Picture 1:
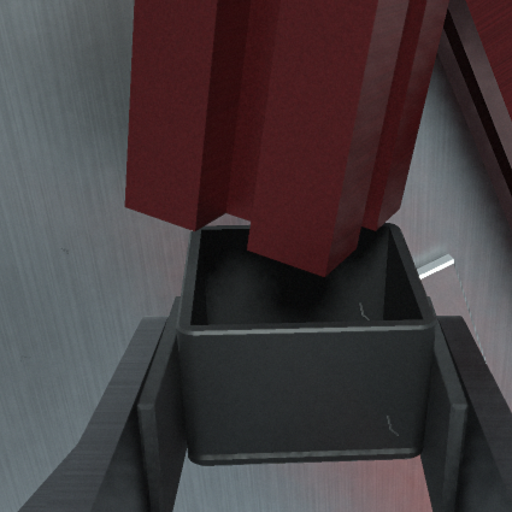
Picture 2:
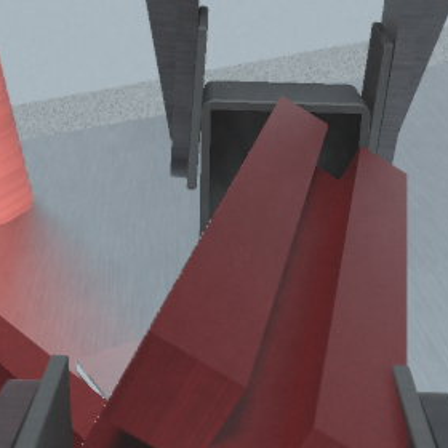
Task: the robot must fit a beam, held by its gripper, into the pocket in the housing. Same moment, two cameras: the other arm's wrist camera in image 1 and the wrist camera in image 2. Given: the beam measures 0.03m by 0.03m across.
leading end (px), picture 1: (271, 208)
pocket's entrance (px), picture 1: (301, 270)
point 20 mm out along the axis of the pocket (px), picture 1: (301, 141)
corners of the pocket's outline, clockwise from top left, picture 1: (201, 229), (389, 226), (423, 319), (190, 325)
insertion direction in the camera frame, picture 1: [-0.01, 0.85, 0.53]
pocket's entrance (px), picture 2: (282, 187)
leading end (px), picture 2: (306, 197)
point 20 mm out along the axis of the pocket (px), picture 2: (287, 213)
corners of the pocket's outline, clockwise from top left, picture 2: (210, 109), (361, 113), (349, 259), (207, 256)
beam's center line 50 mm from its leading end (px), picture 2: (282, 274)
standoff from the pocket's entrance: 10 mm
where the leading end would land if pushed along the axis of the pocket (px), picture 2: (302, 184)
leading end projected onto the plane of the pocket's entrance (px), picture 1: (272, 272)
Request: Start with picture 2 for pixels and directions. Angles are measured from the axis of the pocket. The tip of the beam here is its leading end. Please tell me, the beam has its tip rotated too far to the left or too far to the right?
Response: Too far to the right.
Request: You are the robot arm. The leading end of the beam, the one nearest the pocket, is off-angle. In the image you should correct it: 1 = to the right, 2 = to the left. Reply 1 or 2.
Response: 2
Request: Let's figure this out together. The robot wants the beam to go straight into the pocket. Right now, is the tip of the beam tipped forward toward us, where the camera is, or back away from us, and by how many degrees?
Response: Back away from us, 3 degrees.
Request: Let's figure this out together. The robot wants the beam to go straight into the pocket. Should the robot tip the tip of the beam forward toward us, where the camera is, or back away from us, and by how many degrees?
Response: Forward toward us, 3 degrees.
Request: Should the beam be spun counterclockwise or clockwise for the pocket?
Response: Counterclockwise
